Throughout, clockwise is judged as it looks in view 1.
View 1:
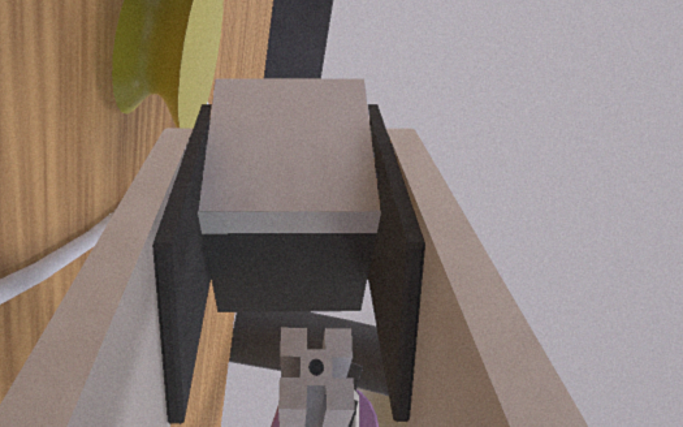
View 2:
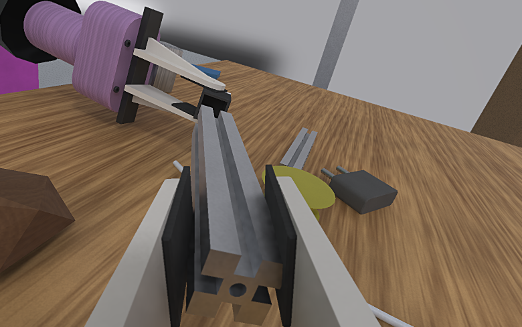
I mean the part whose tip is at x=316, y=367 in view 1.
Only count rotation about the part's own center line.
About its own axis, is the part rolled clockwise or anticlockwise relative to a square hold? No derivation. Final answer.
Anticlockwise
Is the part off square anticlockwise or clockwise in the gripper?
Anticlockwise
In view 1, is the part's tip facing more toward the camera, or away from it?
Toward
